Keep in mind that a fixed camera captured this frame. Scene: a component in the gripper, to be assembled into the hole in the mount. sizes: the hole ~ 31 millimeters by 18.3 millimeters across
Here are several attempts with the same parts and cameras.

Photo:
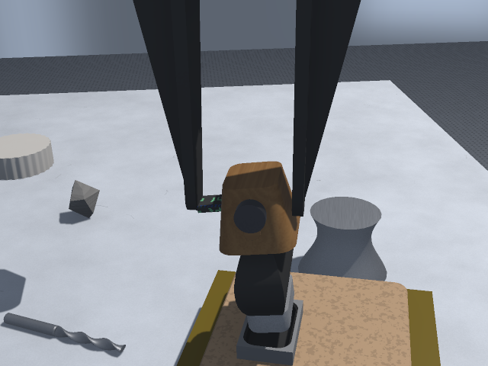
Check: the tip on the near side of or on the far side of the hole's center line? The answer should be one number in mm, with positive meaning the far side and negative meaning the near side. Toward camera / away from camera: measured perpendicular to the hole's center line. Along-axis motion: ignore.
2.5
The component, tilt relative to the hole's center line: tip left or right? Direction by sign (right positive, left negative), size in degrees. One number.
7
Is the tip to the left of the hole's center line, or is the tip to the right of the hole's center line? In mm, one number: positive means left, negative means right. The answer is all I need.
-0.5
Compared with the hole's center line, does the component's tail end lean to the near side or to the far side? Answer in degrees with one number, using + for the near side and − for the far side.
-1
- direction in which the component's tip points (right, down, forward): [0.14, 0.90, 0.40]

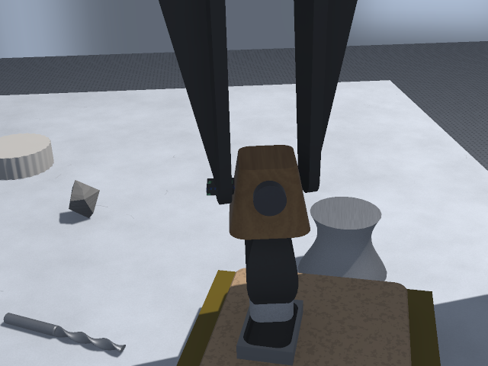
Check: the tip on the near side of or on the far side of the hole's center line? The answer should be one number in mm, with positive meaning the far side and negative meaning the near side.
-2.4
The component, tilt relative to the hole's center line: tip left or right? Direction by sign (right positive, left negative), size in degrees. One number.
1
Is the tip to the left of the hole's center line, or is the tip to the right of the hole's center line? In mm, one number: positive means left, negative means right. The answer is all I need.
0.5
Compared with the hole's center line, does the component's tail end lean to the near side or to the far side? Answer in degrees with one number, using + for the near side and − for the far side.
-2
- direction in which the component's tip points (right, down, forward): [0.04, 0.92, 0.40]

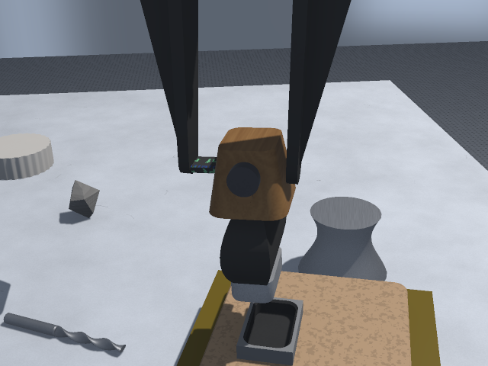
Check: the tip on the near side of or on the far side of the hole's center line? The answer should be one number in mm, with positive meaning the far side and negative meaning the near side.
3.2
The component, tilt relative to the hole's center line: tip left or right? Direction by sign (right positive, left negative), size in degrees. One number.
2
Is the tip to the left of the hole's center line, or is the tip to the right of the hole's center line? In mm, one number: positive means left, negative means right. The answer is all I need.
5.8
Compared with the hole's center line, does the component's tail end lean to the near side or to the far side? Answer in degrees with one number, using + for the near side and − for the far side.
-1
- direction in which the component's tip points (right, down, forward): [0.05, 0.91, 0.42]

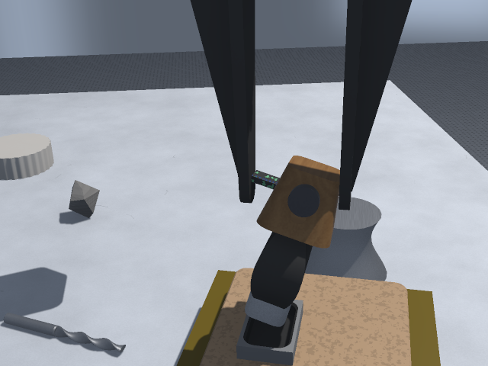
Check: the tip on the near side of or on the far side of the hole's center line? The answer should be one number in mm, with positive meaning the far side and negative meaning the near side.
2.8
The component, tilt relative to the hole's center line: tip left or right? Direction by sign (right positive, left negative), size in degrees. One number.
-17
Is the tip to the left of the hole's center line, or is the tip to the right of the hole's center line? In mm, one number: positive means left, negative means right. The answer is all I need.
1.5
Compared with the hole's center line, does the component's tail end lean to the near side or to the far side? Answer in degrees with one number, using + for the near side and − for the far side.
-9
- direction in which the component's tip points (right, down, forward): [-0.29, 0.92, 0.28]

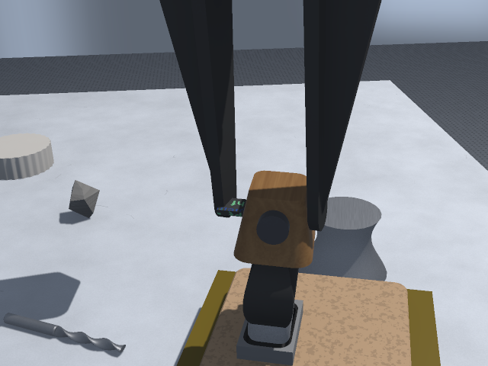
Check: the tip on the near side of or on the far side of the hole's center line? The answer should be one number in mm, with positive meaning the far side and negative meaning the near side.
0.0
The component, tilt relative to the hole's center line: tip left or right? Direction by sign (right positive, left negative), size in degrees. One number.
-2
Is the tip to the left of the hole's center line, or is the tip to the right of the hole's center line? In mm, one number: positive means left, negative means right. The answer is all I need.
0.0
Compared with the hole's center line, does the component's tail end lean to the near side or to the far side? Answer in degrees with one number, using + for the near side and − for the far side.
0
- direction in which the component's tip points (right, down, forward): [-0.02, 0.90, 0.43]

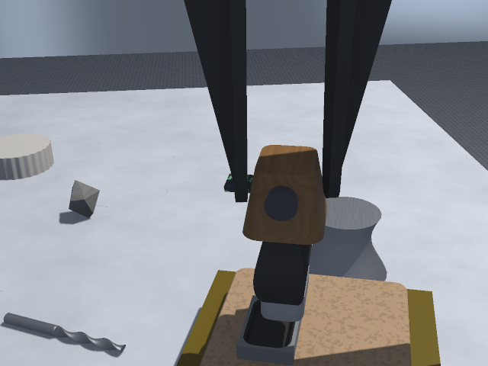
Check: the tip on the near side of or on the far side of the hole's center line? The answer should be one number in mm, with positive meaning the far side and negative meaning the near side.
-0.6
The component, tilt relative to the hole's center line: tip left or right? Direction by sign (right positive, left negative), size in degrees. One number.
0
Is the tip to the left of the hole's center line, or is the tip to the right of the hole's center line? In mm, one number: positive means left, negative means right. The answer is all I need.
-5.8
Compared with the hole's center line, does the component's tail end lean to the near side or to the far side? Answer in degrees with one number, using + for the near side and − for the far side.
3
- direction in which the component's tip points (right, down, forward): [0.02, 0.88, 0.47]

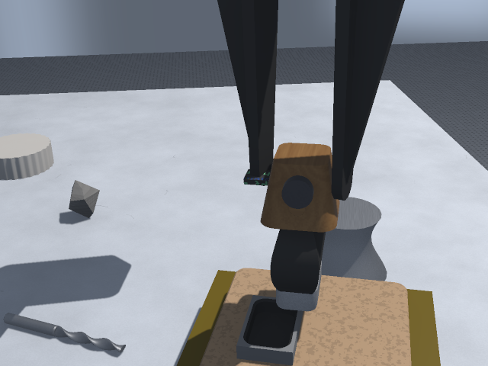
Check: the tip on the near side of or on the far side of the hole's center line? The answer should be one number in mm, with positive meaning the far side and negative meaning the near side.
12.0
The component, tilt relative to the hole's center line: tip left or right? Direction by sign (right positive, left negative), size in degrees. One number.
0
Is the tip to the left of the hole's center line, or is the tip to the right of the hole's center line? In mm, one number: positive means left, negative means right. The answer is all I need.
-11.9
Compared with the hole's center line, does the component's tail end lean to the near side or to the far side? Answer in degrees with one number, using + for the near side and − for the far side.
-2
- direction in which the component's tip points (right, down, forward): [0.01, 0.92, 0.39]

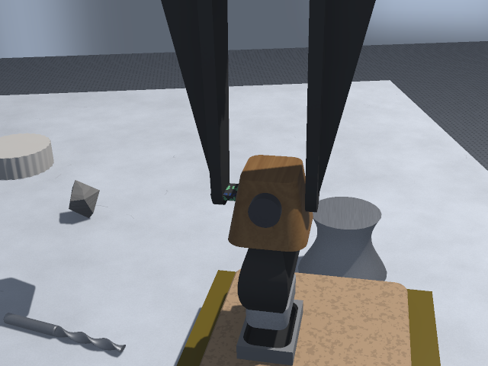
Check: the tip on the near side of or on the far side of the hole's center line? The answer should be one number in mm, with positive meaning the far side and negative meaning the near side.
0.0
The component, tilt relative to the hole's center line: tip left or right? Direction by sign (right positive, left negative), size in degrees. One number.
0
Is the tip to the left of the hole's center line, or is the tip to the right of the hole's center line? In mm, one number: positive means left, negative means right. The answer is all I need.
0.0
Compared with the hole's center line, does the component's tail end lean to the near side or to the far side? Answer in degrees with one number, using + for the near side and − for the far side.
0
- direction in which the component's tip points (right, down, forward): [0.02, 0.91, 0.42]
